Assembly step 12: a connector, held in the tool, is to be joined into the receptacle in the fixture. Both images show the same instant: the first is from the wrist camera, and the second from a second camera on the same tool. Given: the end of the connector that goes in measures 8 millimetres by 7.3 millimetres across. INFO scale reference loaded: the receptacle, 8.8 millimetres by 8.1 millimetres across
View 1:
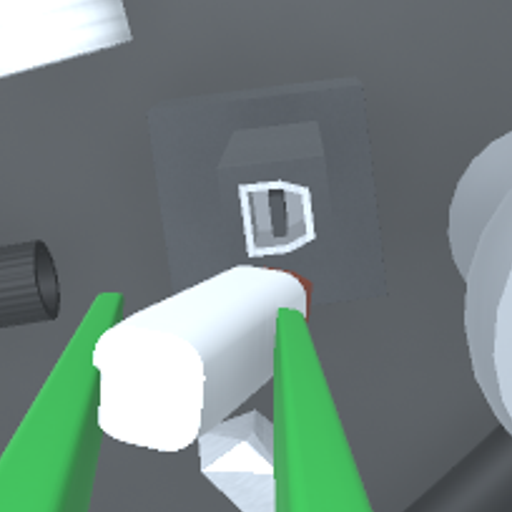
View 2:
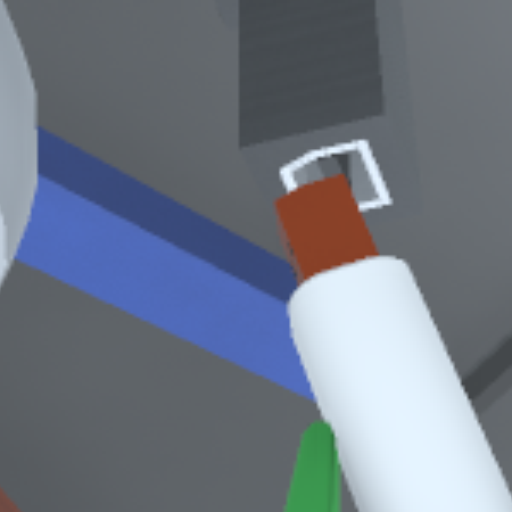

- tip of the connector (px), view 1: [286, 297]
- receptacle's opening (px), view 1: [277, 217]
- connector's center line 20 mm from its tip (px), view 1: [241, 327]
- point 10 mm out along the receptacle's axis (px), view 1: [276, 232]
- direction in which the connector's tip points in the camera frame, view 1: [0.25, 0.06, 0.97]
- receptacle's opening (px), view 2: [334, 182]
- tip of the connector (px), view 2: [310, 206]
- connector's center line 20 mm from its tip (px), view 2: [376, 366]
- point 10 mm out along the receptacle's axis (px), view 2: [338, 251]
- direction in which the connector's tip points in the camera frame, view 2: [-0.36, -0.74, 0.56]
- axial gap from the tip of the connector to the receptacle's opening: 11.3 mm
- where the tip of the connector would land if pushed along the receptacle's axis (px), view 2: [307, 126]
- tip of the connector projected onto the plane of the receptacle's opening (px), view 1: [286, 276]

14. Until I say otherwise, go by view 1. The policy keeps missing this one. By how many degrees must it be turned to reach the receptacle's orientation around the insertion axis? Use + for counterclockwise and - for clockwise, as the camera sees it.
13°

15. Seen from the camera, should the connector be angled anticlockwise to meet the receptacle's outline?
Yes

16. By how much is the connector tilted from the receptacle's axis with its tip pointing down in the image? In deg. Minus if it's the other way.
5

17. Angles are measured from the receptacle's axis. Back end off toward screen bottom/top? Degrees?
Toward screen top, 5°

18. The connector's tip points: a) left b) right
b

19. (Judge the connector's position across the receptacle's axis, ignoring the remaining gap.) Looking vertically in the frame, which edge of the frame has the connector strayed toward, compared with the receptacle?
The bottom edge

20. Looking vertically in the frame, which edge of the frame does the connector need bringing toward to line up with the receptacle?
The top edge

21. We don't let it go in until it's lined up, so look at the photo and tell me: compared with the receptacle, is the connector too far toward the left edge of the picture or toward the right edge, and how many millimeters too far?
Toward the right edge, 1.3 mm

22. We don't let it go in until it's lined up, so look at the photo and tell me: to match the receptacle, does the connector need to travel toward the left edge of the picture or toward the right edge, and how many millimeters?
Toward the left edge, 1.3 mm

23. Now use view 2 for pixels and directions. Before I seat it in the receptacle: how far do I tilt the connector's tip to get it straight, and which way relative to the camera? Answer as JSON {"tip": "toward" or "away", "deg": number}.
{"tip": "away", "deg": 3}

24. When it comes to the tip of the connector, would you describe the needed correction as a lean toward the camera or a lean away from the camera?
Away
